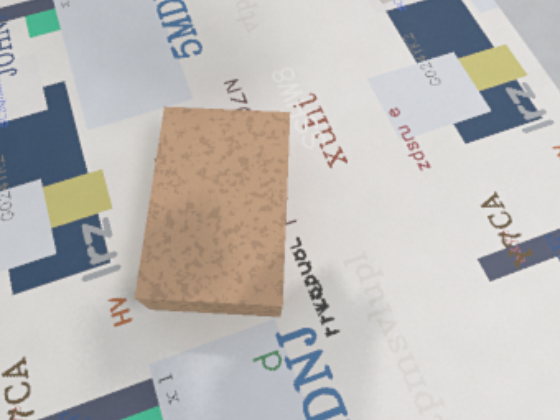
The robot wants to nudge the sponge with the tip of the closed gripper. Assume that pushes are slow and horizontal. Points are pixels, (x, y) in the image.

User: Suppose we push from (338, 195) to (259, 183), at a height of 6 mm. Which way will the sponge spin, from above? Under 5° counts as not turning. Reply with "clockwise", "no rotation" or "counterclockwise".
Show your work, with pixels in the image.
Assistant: In the image, it goes mostly left.
The center of mass is at (221, 209). Projected to the push's height, it's at (222, 215).
The push's line passes above the center of mass.
Pushing left, above the center of mass, turns it counterclockwise.
Answer: counterclockwise
